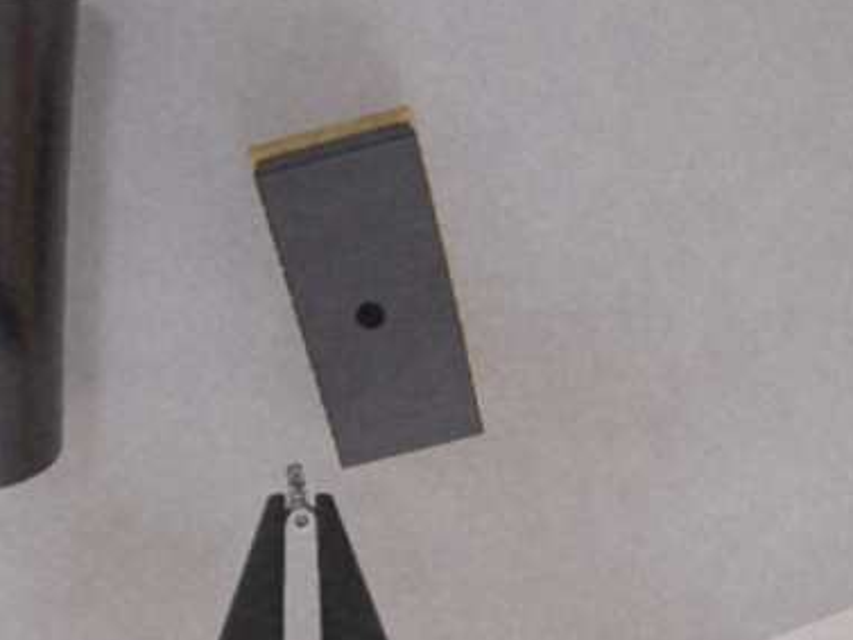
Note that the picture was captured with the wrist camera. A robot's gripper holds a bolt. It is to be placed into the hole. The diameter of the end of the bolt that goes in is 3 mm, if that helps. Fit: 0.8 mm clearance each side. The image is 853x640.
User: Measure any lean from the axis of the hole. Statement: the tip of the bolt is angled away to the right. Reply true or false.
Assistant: false

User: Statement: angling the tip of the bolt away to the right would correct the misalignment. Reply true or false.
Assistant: true

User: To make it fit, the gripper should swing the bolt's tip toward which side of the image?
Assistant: Right

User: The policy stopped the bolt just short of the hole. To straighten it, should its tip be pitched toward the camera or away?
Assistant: Its tip should be pitched toward the camera.

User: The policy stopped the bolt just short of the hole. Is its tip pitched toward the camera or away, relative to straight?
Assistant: Its tip is pitched away from the camera.

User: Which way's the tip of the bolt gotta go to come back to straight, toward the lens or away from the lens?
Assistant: Toward

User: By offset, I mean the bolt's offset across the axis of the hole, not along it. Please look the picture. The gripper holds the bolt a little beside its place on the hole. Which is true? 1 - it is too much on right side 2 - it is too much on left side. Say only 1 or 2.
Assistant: 2

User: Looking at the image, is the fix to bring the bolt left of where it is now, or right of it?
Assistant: The fix is to bring it right.

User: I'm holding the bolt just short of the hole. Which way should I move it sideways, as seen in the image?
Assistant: Right.

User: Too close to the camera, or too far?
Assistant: Too far.
